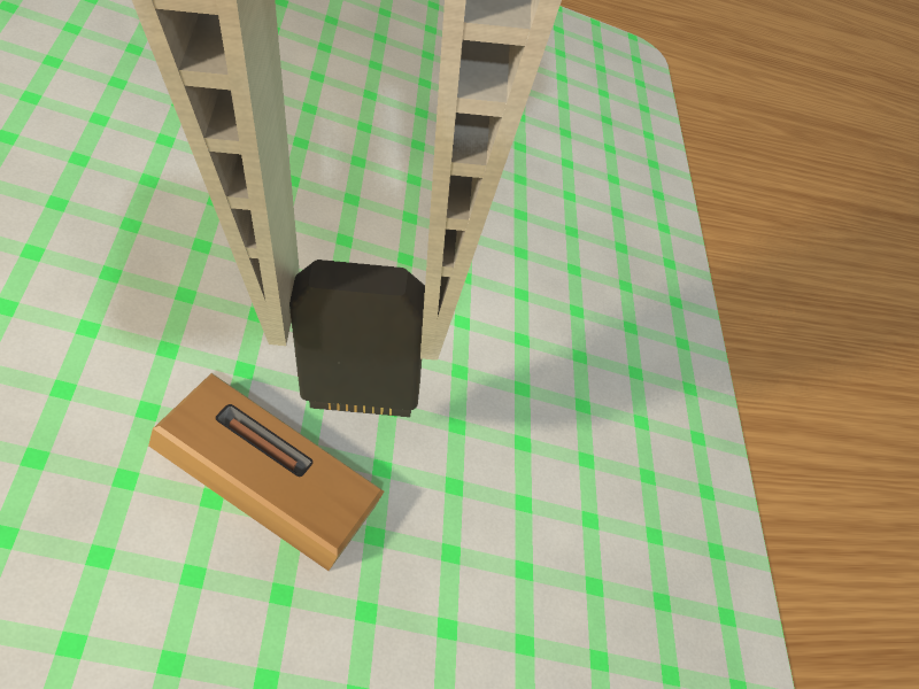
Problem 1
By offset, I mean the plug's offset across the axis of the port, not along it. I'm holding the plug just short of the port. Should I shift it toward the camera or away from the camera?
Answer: I should shift it toward the camera.
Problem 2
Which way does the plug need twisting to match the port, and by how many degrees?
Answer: Clockwise, 25°
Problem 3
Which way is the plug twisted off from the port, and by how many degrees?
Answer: Counterclockwise, 25°
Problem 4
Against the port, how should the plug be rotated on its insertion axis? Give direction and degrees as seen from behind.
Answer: Clockwise 25°
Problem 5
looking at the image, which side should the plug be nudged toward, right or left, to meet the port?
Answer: left
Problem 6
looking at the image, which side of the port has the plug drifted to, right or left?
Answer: right
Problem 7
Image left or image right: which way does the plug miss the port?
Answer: Image right
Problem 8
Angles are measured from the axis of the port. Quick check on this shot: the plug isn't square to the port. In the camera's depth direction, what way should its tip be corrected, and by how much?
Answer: Toward the camera, 10°
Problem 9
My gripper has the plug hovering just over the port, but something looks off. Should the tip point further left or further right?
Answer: Further left.
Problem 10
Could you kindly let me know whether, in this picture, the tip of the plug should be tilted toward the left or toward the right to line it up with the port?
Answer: The tip should be tilted toward the left.
